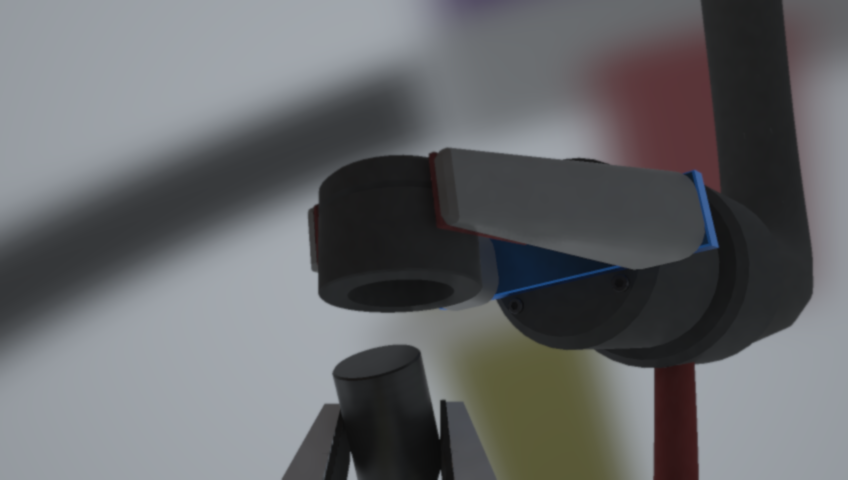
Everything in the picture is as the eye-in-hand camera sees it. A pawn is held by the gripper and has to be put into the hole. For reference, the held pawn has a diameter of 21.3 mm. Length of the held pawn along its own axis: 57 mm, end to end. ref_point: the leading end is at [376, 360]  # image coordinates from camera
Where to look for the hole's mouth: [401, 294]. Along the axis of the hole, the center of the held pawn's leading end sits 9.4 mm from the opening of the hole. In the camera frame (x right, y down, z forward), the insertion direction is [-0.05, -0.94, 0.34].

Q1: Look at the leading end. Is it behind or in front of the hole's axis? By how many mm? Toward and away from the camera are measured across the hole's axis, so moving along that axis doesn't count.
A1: 23.9 mm behind
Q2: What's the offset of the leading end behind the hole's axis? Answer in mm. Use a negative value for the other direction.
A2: 23.9
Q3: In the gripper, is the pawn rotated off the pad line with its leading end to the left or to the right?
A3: left
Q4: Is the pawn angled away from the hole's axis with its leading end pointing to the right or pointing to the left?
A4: left
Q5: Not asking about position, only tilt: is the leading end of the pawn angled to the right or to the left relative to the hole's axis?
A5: left
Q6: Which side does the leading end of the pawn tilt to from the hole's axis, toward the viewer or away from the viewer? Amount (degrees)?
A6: 27° toward
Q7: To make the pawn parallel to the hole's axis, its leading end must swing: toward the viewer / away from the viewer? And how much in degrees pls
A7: 27° away
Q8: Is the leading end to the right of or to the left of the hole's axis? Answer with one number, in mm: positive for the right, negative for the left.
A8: -5.9
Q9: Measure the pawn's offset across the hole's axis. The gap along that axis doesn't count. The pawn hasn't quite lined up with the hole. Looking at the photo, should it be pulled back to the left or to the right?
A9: It should be pulled back to the right.
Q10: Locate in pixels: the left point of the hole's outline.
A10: [347, 296]
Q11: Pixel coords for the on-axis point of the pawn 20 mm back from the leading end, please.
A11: [394, 438]
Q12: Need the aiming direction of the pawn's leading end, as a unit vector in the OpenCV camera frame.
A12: [-0.20, -0.97, -0.14]
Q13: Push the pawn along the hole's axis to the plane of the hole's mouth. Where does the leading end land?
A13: [375, 320]
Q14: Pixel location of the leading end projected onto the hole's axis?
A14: [402, 340]
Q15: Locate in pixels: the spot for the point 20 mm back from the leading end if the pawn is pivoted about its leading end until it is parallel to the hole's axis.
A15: [378, 449]
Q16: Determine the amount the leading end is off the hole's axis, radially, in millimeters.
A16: 24.6
